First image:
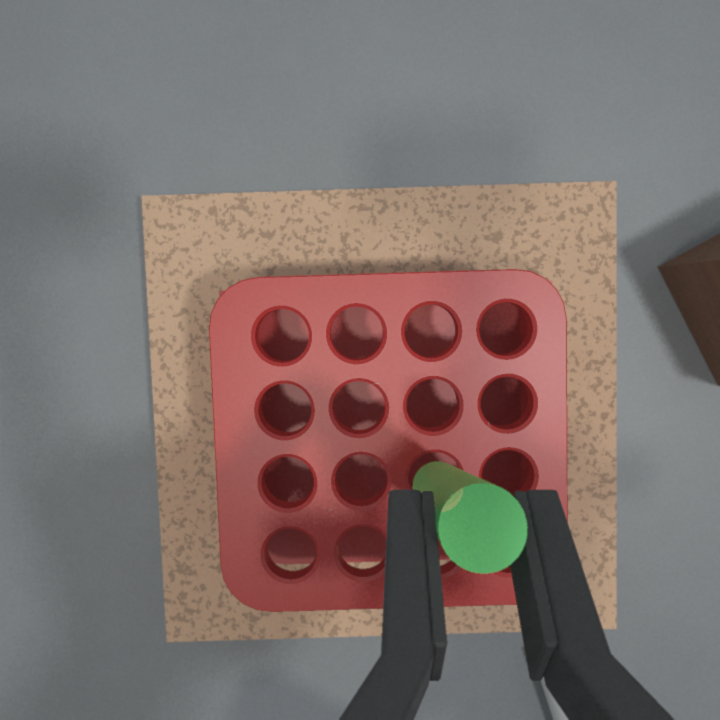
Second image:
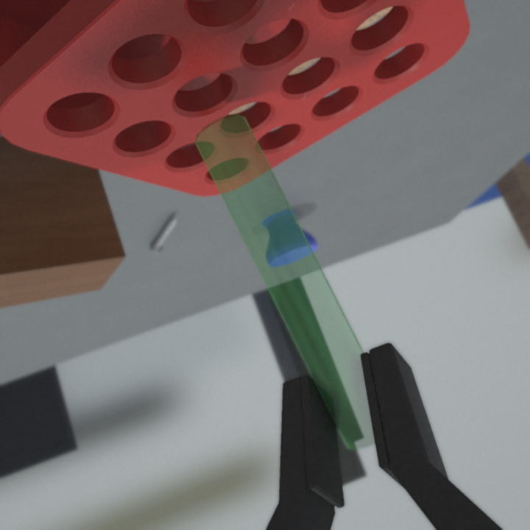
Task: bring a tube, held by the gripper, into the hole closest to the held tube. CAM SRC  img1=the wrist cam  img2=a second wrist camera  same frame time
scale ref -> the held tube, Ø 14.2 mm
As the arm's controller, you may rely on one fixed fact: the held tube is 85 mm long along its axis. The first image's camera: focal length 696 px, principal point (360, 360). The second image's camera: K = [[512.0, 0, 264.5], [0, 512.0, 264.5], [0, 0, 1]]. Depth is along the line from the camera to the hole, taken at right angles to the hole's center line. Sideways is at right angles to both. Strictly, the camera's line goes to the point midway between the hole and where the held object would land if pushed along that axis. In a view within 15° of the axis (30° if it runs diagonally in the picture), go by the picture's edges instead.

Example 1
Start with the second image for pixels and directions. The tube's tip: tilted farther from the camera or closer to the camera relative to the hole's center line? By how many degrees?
9° closer
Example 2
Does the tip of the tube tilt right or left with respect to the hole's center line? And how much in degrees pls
6° left
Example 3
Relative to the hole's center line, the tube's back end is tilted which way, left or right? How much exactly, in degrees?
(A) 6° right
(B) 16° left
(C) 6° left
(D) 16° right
A
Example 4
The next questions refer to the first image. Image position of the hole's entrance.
(434, 479)
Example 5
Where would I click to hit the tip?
(437, 486)
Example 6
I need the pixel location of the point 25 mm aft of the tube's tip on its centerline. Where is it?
(446, 494)
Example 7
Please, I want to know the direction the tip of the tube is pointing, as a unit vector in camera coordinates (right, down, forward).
[0.03, 0.10, 0.99]
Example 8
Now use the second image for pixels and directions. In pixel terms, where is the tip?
(219, 128)
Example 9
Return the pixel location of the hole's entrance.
(205, 96)
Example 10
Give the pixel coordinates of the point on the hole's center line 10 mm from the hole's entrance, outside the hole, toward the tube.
(217, 129)
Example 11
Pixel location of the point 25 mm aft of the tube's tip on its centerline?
(262, 215)
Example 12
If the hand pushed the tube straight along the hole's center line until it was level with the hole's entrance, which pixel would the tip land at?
(206, 96)
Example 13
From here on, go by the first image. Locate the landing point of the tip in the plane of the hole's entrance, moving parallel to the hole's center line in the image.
(434, 477)
